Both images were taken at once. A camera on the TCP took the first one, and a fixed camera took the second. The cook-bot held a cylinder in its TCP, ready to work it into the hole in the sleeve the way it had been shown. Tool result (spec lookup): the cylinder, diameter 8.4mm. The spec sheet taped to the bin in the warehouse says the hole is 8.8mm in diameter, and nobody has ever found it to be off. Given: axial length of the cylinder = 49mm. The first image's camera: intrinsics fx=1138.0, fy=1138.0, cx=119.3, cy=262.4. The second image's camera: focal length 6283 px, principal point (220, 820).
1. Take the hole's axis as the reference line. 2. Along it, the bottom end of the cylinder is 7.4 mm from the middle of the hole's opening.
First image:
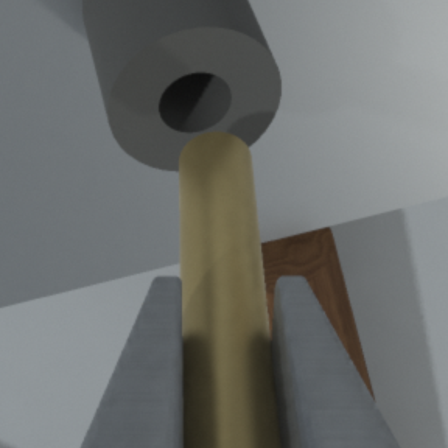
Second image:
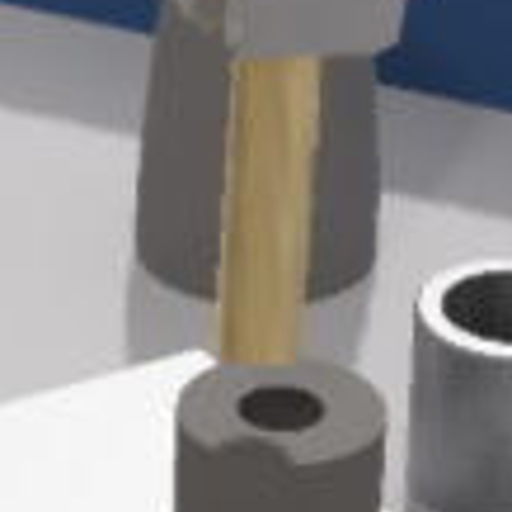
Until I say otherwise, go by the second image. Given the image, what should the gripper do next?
Swing the cylinder's rear end 13° toward the viewer, pivoting on its leading end. Move the cylinder 2.5 mm to the right and 2.1 mm away from the viewer. Then slide it straight in.
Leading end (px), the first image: (215, 162)
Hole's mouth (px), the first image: (195, 103)
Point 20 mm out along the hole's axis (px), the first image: (234, 217)
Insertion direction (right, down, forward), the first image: [-0.16, -0.70, 0.70]
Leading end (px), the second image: (257, 352)
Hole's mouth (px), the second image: (281, 408)
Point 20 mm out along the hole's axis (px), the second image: (288, 227)
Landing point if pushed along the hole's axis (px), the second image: (254, 418)
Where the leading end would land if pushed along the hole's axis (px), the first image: (202, 123)
